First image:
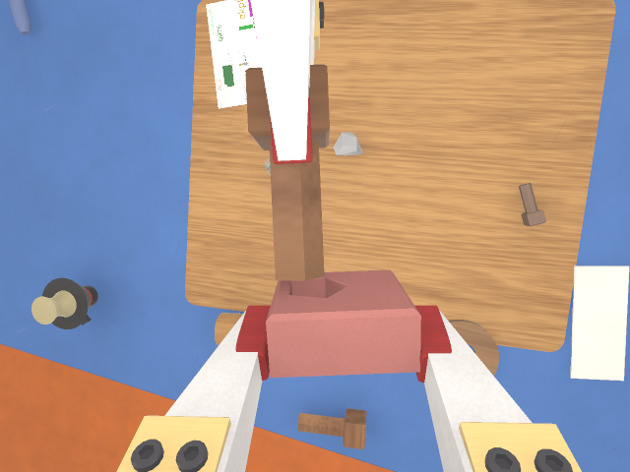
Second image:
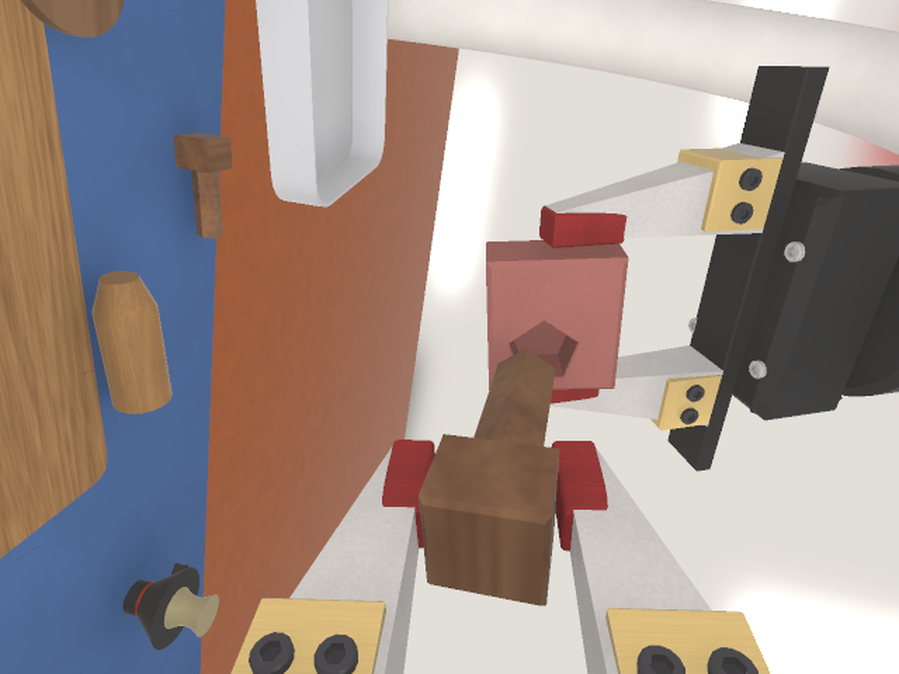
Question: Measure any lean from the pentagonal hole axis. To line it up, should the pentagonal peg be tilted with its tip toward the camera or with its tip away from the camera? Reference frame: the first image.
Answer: Tilt it 11° with its tip away from the camera.
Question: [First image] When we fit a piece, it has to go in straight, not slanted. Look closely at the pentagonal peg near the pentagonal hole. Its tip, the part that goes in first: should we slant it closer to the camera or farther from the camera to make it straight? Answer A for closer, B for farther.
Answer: B
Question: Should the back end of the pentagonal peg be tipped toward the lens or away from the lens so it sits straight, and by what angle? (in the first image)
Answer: Toward the lens, 11°
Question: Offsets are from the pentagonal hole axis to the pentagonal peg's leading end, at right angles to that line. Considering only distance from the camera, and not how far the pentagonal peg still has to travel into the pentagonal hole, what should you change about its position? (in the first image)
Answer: Move it closer to the camera
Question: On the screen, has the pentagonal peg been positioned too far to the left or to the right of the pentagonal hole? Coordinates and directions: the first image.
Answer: It has been positioned too far to the left.
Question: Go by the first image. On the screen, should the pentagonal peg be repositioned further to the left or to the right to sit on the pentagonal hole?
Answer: It should be repositioned further to the right.
